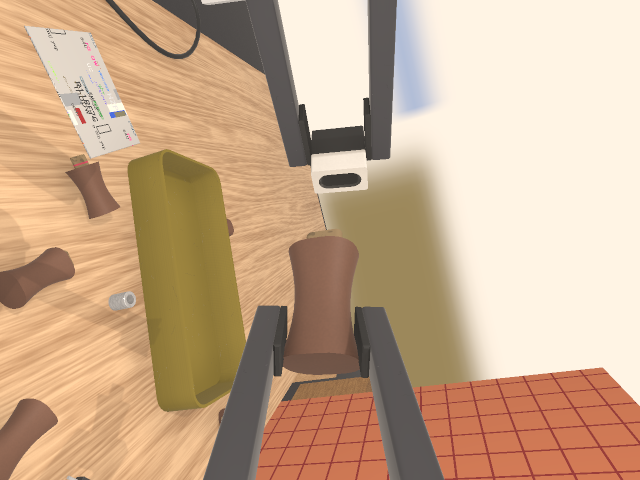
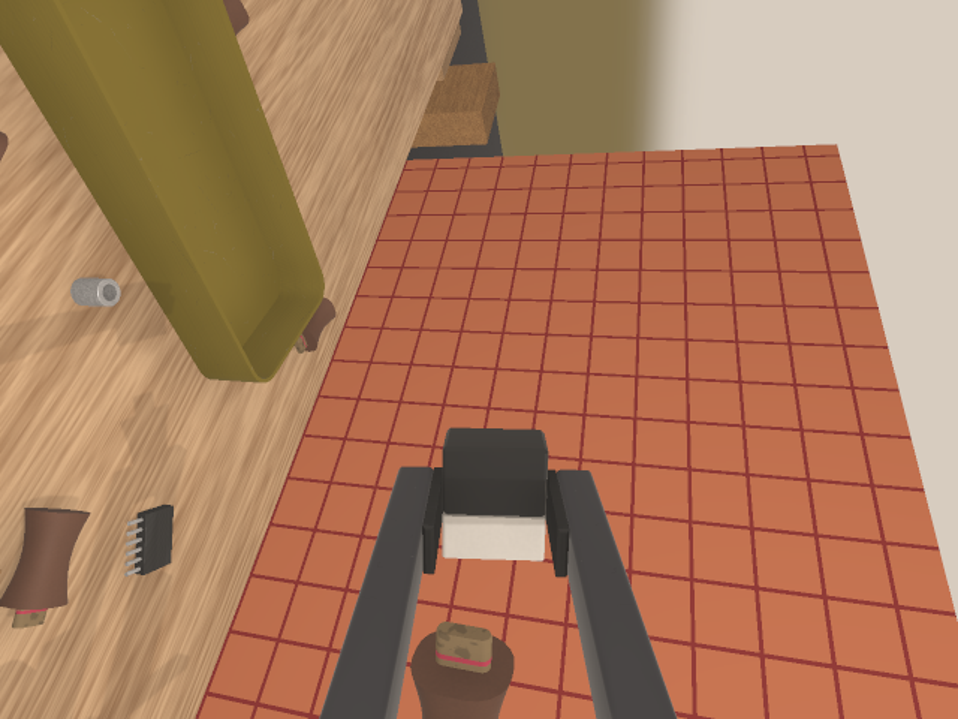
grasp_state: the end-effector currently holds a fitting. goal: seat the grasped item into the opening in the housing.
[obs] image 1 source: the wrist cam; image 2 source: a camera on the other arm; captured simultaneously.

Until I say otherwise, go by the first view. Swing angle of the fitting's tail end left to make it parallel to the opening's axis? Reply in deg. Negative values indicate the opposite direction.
-1
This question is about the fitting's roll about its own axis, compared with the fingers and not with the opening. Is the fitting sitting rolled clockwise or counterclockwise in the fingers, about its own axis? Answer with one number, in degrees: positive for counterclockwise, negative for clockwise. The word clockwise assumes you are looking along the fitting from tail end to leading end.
18
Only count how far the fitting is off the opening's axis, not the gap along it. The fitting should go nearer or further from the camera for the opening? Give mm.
Nearer, 2.2 mm.
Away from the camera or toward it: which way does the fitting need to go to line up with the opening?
toward
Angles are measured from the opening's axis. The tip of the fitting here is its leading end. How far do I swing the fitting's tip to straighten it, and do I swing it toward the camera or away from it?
2°, away from the camera
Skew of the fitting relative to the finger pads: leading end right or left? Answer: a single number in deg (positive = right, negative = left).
1
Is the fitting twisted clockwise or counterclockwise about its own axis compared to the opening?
counterclockwise
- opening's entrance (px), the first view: [339, 180]
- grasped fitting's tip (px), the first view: [324, 233]
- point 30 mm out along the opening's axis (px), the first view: [342, 246]
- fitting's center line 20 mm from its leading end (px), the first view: [323, 284]
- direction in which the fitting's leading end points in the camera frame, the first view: [0.03, -0.83, 0.56]
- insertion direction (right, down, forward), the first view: [0.01, -0.81, 0.59]
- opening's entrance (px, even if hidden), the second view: [493, 543]
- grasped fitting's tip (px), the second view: [464, 631]
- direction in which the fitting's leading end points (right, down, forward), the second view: [0.04, -0.97, -0.25]
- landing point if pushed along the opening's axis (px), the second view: [465, 538]
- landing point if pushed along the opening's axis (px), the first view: [324, 185]
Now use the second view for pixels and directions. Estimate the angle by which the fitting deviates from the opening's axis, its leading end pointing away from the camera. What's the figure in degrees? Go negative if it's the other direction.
-2
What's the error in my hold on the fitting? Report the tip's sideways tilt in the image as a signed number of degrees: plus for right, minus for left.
2°
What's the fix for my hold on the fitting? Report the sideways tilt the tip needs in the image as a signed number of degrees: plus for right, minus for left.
-2°
